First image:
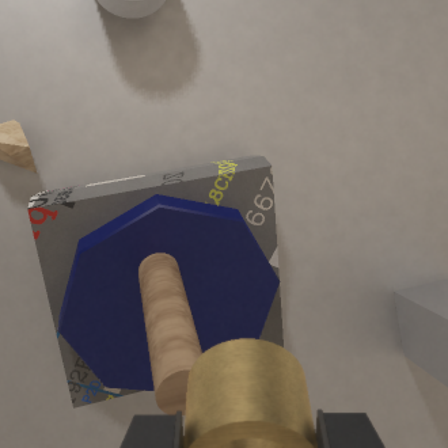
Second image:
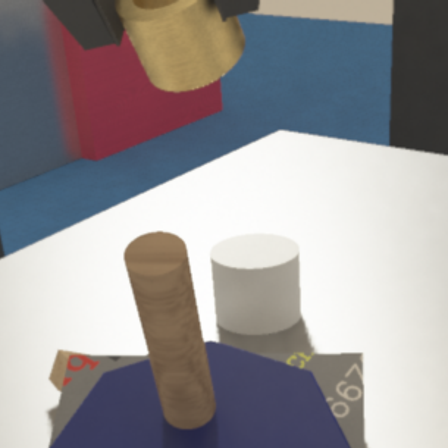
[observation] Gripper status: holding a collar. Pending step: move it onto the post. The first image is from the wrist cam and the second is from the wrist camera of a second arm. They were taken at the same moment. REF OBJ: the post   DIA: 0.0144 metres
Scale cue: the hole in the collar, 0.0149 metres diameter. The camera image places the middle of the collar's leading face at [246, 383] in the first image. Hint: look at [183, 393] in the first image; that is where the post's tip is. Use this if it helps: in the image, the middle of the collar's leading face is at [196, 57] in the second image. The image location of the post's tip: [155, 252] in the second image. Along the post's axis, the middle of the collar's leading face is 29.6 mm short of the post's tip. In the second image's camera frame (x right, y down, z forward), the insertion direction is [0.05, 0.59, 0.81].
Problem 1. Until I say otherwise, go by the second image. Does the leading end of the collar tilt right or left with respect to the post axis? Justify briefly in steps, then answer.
Leading end at [196, 57]
10 mm back along its center line: [179, 15]
If it were straight, that would be at [190, 12]
The difference has a component of 11.8 px left
At about 4.87 px/mm, that's 11.8 / 4.87 = 2.4 mm
Its back end leans asin(2.4 / 10) = 14° that way, so its leading end points right
=> Right

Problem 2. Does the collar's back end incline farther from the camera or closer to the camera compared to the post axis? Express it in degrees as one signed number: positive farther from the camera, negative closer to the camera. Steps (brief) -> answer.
If it were straight, the collar would be seen about 59° from end-on
It's seen about 59° from end-on
Its back end leans 59 - 59 = 0°
=> 0

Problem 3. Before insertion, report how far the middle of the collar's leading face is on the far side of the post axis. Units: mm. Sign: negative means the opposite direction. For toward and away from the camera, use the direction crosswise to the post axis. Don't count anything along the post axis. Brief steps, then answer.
The second image: leading end at [196, 57], post at [155, 252]
The first image: leading end at [246, 383], post at [183, 393]
Let g be the gap along the axis, d the offset away from the second image's camera, and s the offset to the right in the second image
s ≈ 16.3 mm
In the second image it looks 38.4 mm out along the axis: 0.75 g + 0.66 d - 0.03 s = 38.4
In the first image it looks 1.4 mm out along the axis: 0.71 g - 0.7 d - 0.12 s = 1.4
Solving: g = 29.6 mm, d = 25.3 mm
=> 25.3

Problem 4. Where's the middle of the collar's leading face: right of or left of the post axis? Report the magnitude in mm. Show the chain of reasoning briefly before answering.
Leading end at [196, 57], post at [155, 252]
Gap along the axis ≈ 29.6 mm
Pushed straight on, it lands at [212, 170]
Its miss has a component of 70.5 px right
Scale that way ≈ 4.33 px/mm
Offset = 70.5 / 4.33 = 16.3 mm
=> Right, 16.3 mm
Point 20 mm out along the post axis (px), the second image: [139, 180]
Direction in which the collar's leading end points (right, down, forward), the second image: [0.29, 0.52, 0.80]
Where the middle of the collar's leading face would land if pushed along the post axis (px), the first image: [213, 290]
